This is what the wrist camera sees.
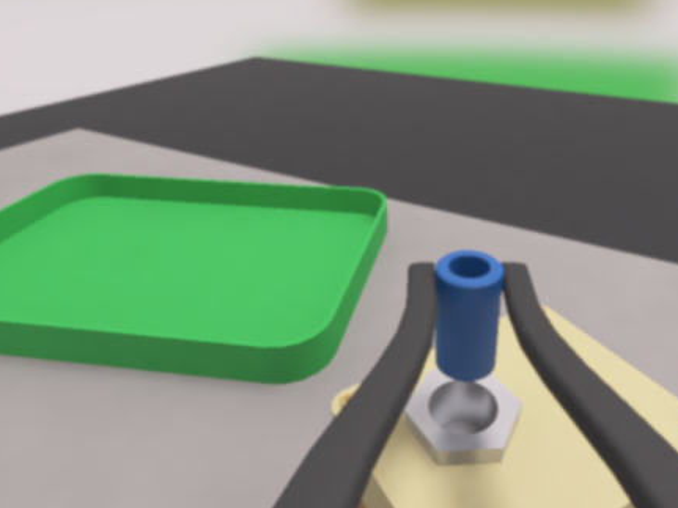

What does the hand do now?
It's lined up and straight, so guide it straight in.
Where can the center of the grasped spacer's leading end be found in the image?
[465, 359]
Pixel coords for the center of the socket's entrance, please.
[463, 405]
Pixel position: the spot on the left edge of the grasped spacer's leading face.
[434, 357]
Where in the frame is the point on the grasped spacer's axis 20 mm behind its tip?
[467, 300]
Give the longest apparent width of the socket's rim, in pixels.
70
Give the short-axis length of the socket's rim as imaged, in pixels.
54
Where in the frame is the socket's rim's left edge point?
[428, 402]
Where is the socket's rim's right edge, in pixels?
[498, 408]
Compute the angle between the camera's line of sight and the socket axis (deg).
43
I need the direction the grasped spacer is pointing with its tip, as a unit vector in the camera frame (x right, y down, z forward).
[0.00, 0.90, 0.44]
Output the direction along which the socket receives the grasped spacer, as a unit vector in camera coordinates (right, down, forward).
[0.00, 0.90, 0.44]
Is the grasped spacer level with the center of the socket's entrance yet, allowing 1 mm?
no
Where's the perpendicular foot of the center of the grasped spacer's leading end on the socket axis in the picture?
[465, 359]
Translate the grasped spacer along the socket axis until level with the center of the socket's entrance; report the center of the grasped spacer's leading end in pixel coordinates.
[463, 405]
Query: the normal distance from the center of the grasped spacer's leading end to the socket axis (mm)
0.0
